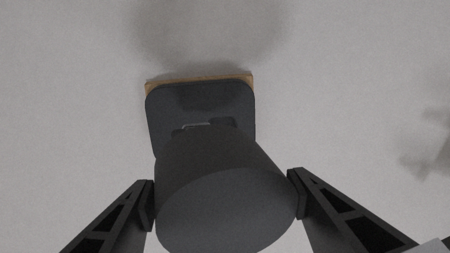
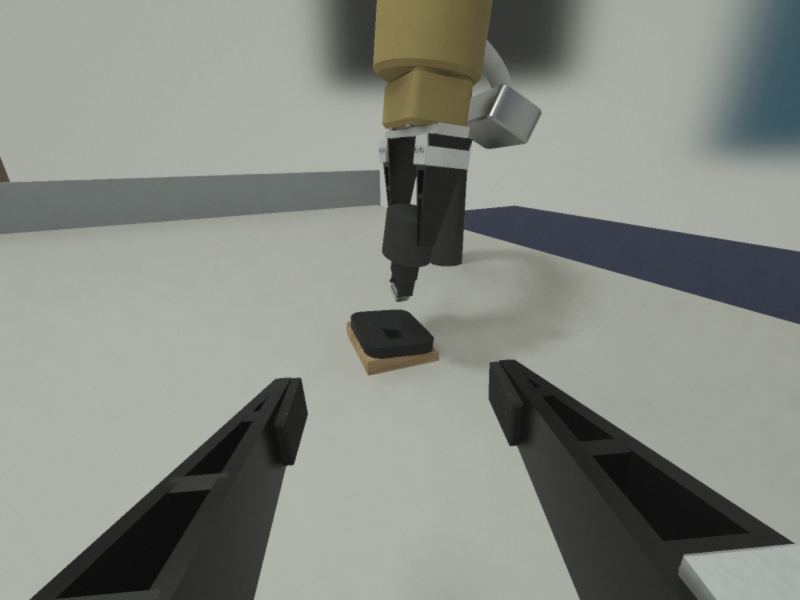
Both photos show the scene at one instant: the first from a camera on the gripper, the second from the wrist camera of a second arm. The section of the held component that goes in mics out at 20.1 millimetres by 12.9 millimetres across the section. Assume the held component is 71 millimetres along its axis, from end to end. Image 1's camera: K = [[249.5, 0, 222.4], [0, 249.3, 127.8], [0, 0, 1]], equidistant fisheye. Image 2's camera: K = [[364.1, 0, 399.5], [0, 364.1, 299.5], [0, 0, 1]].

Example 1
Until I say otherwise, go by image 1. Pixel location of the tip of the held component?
(196, 133)

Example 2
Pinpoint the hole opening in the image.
(222, 127)

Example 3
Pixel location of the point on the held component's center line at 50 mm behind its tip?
(216, 184)

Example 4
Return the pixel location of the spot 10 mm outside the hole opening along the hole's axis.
(223, 133)

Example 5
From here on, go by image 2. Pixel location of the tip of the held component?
(399, 296)

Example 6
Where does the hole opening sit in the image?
(393, 332)

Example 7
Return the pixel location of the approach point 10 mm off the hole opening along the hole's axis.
(394, 321)

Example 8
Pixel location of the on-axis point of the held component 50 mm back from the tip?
(409, 239)

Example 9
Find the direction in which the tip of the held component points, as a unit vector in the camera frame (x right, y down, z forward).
[-0.14, 0.85, 0.50]

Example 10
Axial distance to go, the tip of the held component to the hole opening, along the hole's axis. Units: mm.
25.4 mm

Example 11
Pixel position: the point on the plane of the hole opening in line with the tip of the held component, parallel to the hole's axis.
(397, 324)

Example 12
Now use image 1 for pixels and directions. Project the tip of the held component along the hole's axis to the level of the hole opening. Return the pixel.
(198, 117)

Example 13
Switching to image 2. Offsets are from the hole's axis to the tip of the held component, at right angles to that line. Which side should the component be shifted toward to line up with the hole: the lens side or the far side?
the lens side

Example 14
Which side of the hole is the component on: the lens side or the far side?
the far side

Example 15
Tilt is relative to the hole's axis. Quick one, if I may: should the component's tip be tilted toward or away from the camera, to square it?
Toward

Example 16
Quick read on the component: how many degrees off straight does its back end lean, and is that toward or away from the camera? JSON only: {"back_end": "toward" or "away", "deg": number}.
{"back_end": "toward", "deg": 10}

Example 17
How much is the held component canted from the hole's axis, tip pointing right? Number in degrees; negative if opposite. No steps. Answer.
-4

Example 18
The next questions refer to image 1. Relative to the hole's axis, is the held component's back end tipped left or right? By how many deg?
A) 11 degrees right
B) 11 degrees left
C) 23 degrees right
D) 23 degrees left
A

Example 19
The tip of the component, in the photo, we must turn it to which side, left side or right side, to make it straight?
right
